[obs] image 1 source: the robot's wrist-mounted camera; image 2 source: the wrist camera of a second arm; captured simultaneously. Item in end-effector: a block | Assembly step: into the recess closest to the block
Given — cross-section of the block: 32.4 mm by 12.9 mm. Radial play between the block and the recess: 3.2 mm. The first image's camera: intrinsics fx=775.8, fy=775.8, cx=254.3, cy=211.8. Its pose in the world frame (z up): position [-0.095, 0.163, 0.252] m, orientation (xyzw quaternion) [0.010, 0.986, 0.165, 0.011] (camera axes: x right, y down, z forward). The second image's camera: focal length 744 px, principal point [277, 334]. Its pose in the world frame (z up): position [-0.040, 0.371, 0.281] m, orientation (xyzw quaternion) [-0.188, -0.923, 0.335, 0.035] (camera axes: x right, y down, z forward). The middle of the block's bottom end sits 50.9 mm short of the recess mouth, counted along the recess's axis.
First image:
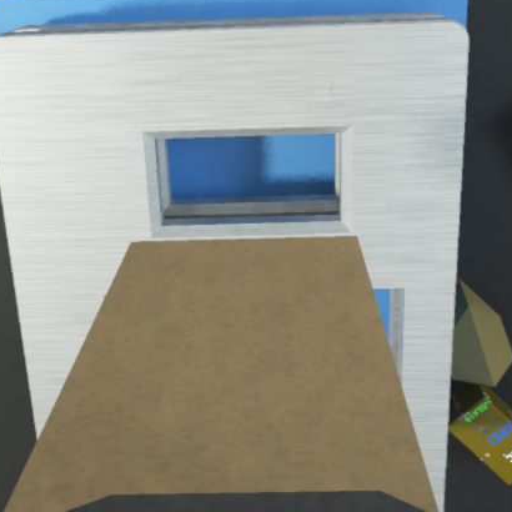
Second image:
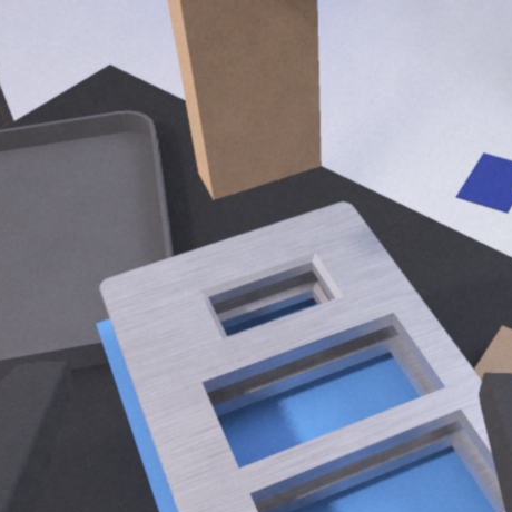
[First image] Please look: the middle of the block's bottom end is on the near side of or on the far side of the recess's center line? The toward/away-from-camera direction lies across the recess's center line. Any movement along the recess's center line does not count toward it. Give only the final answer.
near side
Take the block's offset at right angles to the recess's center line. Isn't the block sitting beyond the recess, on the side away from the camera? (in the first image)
No
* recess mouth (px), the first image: [249, 183]
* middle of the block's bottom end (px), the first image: [245, 279]
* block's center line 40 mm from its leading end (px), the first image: [232, 446]
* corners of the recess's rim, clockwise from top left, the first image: [152, 141], [342, 135], [342, 224], [160, 229]
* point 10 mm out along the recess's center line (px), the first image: [248, 198]
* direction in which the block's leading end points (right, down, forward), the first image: [0.02, -0.33, 0.95]
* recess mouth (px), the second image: [270, 293]
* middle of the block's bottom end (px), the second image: [259, 170]
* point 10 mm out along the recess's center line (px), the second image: [268, 273]
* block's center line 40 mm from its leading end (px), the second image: [246, 37]
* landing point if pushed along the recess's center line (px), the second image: [271, 291]
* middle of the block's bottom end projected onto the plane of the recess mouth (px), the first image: [252, 179]
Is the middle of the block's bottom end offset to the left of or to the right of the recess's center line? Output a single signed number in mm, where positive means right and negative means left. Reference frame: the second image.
0.4
